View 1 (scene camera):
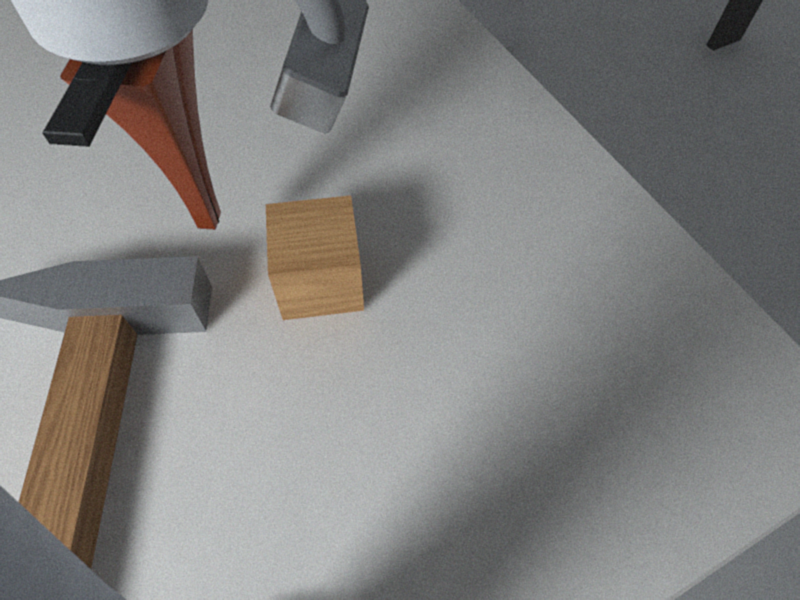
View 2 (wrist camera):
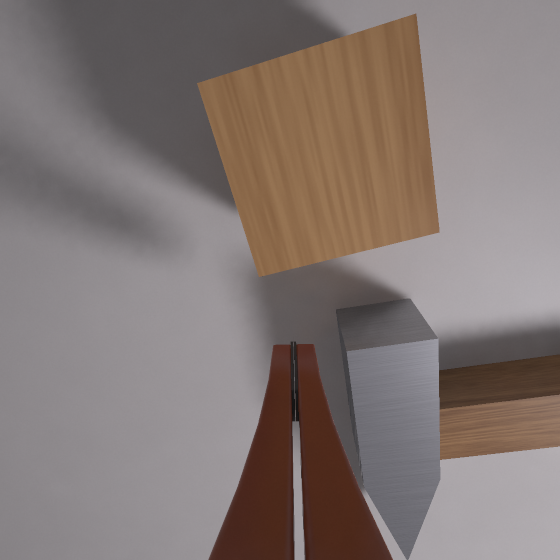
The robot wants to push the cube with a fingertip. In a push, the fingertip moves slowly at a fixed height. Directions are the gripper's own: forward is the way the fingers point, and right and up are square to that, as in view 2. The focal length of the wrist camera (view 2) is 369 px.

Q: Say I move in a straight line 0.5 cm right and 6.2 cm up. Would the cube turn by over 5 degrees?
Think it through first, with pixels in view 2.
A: The push goes from (293, 355) to (307, 158).
In view 2, it goes mostly up.
The center of mass is at (318, 154). Projected to the push's height, it's at (323, 159).
The push's line passes left of the center of mass.
Pushing up, left of the center of mass, turns it clockwise.
Answer: Yes.

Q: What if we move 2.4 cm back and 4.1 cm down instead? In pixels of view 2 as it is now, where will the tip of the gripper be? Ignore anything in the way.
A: (298, 510)

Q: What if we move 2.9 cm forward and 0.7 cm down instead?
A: (293, 329)
